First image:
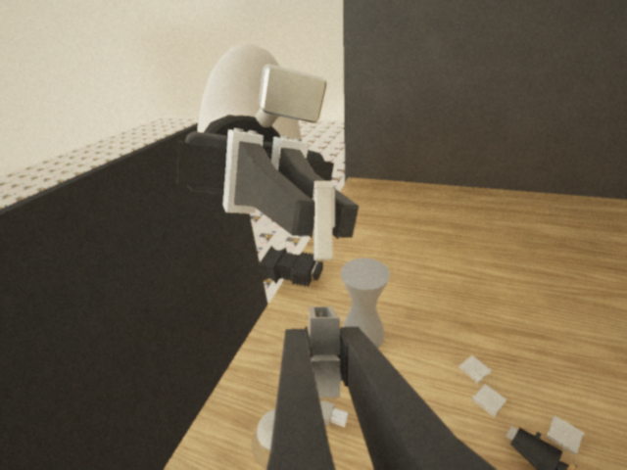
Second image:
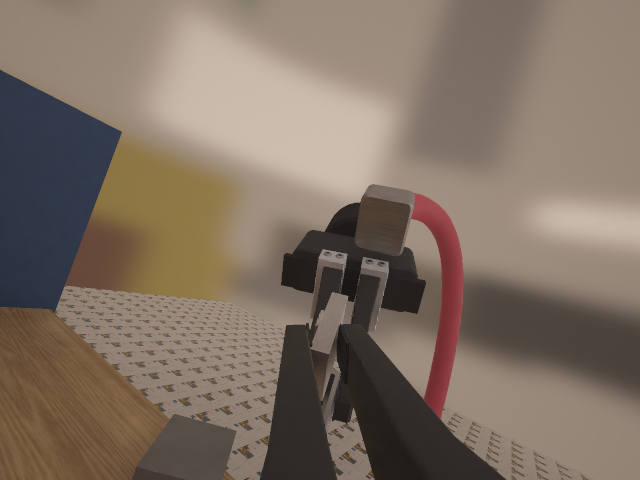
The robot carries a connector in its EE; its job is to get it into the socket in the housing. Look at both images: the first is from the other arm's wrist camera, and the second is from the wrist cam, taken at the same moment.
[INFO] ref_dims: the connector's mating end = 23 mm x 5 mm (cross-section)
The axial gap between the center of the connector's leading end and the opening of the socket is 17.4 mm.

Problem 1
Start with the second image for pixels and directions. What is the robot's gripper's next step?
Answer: It's lined up and straight, so push it straight in.
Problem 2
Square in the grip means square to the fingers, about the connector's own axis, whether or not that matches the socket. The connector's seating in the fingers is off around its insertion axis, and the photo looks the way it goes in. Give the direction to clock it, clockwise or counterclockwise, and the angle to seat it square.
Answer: counterclockwise, 21°
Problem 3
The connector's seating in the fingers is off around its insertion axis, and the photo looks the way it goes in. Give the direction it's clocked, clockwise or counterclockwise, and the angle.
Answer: clockwise, 21°
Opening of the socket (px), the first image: [322, 311]
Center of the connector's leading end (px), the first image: [322, 259]
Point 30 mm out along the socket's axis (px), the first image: [322, 223]
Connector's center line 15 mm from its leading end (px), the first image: [322, 216]
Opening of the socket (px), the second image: [321, 398]
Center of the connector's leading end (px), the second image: [324, 369]
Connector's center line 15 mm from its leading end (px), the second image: [328, 339]
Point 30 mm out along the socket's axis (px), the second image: [327, 344]
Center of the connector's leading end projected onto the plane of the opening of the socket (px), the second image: [320, 398]
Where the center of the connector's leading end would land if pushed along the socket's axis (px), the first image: [322, 311]
